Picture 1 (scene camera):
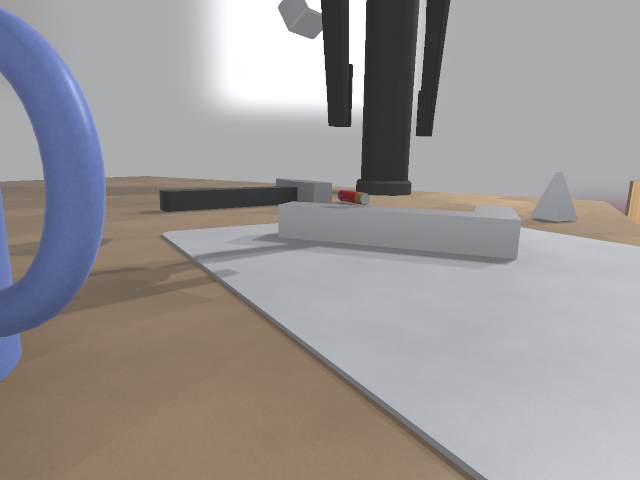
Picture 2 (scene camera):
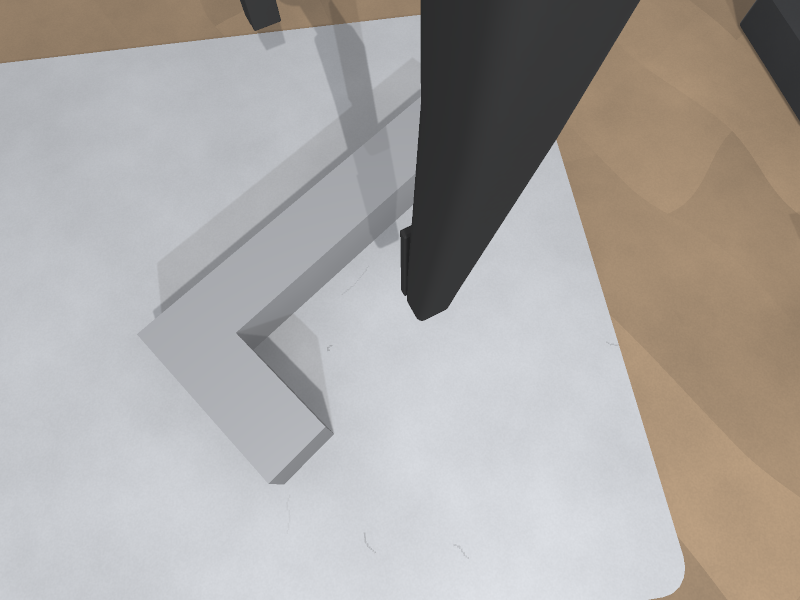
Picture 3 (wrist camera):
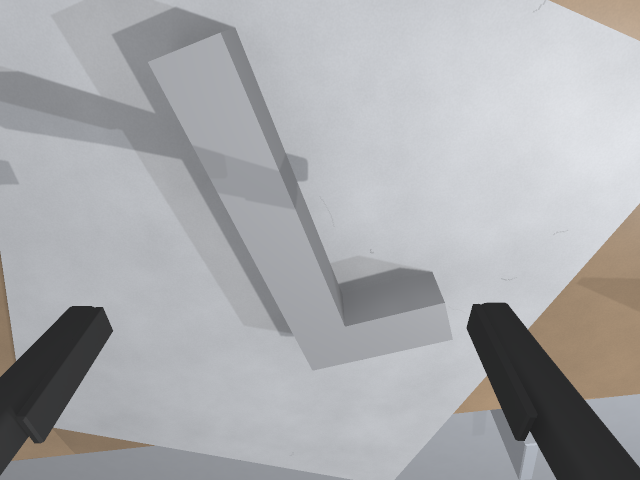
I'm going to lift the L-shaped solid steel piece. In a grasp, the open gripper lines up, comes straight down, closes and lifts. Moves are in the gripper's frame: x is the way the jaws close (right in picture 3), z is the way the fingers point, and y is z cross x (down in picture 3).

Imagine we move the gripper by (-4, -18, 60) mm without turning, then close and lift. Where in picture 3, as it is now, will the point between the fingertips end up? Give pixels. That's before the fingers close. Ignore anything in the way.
(285, 172)

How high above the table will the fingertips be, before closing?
13 mm

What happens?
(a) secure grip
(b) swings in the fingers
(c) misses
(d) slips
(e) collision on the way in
b

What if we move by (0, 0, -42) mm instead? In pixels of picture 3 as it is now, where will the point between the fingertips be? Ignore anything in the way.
(271, 477)

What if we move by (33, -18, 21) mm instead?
(401, 222)

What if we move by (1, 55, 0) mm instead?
(300, 429)

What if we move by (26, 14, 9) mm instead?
(375, 328)

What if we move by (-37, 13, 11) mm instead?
(178, 322)

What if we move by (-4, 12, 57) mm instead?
(289, 241)
